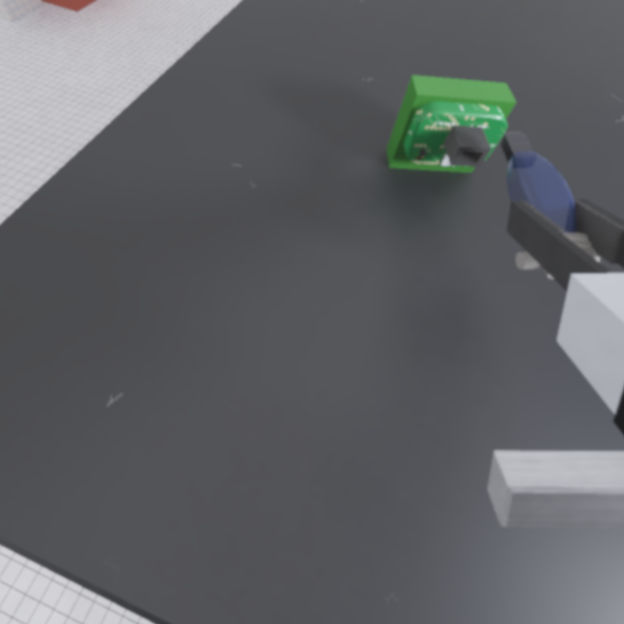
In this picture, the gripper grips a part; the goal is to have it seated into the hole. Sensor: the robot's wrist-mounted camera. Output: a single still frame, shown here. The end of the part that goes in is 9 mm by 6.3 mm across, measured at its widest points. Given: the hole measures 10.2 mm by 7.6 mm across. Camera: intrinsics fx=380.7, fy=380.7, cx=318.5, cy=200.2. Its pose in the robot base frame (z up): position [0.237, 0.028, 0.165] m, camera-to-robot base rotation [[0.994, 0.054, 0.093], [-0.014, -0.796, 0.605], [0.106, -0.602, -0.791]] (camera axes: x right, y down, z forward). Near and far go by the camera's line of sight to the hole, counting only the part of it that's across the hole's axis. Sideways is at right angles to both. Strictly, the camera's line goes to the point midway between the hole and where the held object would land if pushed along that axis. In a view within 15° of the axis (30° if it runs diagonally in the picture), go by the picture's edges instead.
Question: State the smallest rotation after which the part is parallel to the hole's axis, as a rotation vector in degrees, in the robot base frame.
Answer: [0, 0, 0]

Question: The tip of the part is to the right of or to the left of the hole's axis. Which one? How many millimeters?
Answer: right, 20 mm

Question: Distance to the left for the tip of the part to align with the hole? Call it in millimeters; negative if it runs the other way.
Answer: 20

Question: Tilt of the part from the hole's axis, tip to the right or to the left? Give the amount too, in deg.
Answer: 0 degrees

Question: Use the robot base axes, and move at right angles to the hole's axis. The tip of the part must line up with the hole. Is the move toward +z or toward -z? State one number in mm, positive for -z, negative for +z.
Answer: 18

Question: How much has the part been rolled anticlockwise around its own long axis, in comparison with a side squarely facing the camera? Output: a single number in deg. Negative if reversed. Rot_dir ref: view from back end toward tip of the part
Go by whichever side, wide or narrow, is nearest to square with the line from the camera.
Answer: -34

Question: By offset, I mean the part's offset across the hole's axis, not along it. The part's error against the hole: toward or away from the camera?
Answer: Toward

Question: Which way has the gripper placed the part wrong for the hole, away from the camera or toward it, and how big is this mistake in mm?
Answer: Toward the camera, 8 mm.

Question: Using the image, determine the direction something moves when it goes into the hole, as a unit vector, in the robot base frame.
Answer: [0.00, 1.00, 0.00]
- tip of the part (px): [510, 135]
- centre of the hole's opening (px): [470, 157]
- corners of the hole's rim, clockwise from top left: [463, 151], [483, 152], [476, 163], [457, 161]
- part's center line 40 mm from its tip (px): [543, 206]
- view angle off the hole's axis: 50 degrees
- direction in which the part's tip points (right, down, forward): [-0.02, -0.80, 0.61]
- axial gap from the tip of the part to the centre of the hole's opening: 3 mm
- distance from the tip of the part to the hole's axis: 21 mm
